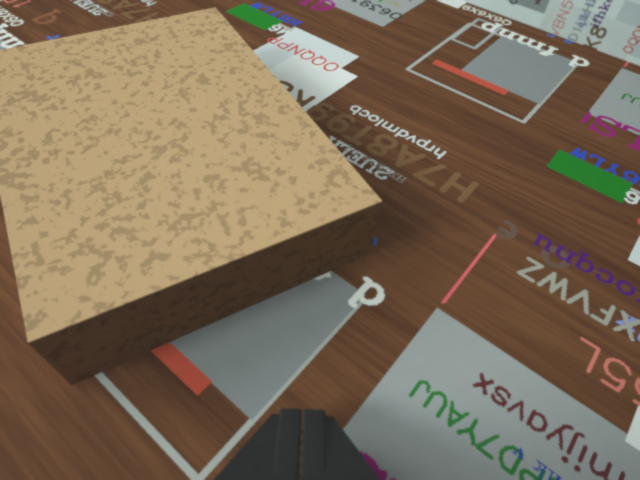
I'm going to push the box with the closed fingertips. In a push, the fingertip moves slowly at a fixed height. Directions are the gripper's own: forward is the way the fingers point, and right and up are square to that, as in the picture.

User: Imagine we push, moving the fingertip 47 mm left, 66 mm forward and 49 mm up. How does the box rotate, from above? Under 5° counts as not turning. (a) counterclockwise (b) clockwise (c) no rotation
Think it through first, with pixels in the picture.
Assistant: The push goes from (302, 423) to (184, 190).
In the picture, it goes mostly up.
The center of mass is at (161, 148). Projected to the push's height, it's at (163, 154).
The push's line passes through the center of mass.
Pushing up, through the center of mass, slides it with almost no turn.
Answer: c

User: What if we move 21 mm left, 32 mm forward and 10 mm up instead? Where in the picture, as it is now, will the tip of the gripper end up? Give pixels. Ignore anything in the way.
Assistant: (240, 329)

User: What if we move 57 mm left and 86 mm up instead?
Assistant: (47, 63)

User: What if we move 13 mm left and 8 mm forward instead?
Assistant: (254, 403)

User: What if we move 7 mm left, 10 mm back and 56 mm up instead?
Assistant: (278, 219)
